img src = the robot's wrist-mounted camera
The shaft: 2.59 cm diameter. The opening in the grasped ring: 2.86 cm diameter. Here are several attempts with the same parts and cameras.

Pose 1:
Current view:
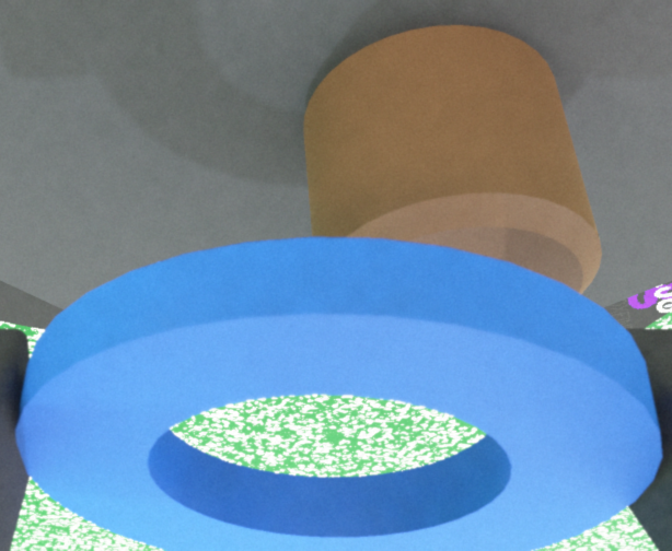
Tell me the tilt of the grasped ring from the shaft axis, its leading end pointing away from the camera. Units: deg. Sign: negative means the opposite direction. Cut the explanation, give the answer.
1
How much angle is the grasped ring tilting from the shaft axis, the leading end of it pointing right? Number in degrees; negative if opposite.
4
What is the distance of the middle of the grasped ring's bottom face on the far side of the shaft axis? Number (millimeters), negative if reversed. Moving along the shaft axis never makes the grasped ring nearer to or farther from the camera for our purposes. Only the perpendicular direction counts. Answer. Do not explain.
-5.5
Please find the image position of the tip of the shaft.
(458, 296)
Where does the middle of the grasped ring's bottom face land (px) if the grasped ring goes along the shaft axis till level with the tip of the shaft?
(314, 282)
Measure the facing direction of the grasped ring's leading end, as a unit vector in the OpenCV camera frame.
[0.07, -0.83, 0.55]

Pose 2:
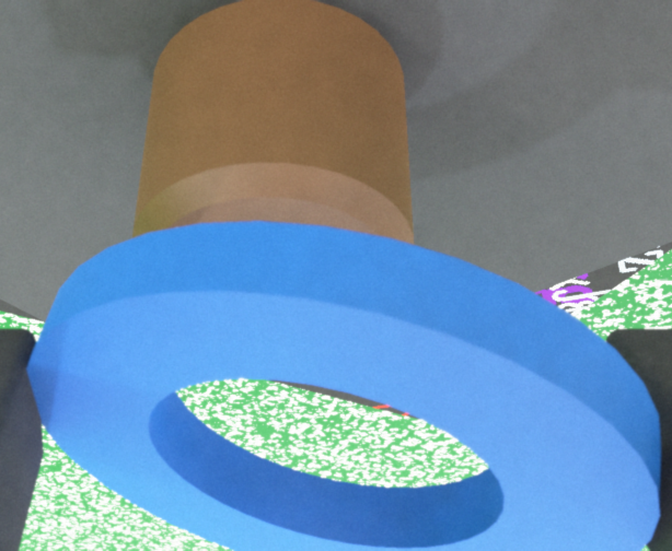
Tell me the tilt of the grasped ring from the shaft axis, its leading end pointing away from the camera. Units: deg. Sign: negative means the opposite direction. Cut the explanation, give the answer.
1
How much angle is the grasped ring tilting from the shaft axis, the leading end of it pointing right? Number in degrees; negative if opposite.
11
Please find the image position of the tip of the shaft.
(270, 271)
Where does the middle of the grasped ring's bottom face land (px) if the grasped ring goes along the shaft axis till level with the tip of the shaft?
(332, 273)
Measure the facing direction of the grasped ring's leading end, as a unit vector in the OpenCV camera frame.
[0.27, -0.80, 0.54]

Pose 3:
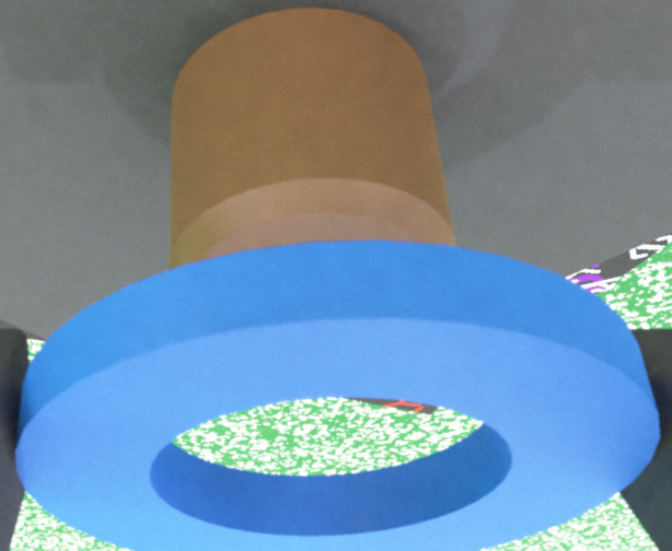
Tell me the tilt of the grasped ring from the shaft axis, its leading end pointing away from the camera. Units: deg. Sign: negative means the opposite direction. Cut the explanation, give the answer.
0
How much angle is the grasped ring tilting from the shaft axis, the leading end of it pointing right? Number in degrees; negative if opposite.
0
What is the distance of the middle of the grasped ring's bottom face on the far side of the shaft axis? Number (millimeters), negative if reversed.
0.0
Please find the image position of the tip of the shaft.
(312, 286)
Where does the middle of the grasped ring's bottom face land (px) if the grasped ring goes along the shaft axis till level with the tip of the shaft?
(312, 286)
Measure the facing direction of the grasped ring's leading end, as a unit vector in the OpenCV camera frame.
[0.00, -0.83, 0.55]
